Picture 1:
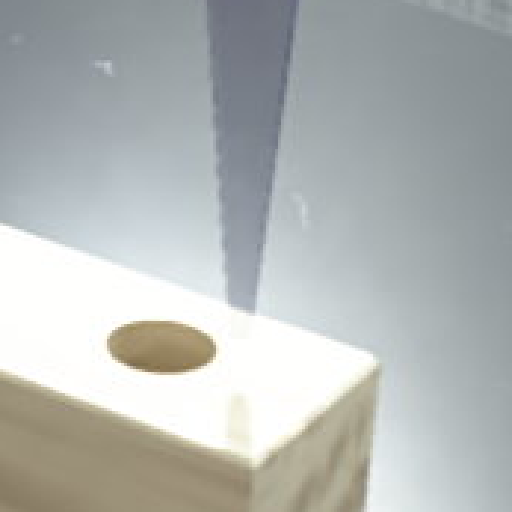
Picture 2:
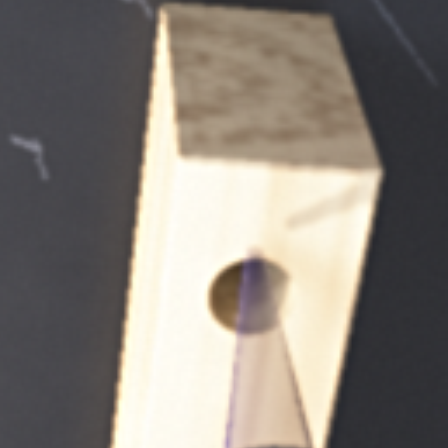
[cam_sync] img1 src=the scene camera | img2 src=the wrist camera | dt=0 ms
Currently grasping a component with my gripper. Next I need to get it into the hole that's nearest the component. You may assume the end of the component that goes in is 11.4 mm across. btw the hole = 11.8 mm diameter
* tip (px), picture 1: (239, 337)
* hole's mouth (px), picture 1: (161, 346)
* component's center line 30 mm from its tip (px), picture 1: (250, 55)
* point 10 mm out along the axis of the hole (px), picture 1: (166, 258)
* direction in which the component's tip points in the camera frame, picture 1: [-0.07, 0.88, 0.47]
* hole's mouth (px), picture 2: (251, 297)
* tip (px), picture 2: (254, 252)
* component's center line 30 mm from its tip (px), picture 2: (264, 391)
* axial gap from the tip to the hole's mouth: 3 mm
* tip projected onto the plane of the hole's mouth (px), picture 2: (252, 240)
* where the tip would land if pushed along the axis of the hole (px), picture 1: (237, 368)

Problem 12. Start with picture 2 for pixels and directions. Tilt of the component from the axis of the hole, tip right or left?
right

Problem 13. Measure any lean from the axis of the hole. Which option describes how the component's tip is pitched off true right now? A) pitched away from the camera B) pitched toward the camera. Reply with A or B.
B

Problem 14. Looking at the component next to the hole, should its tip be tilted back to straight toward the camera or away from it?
Its tip should be tilted back away from the camera.

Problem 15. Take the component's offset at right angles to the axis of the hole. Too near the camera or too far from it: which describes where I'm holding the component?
Too near the camera.

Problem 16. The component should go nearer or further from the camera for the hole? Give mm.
Further, 8 mm.
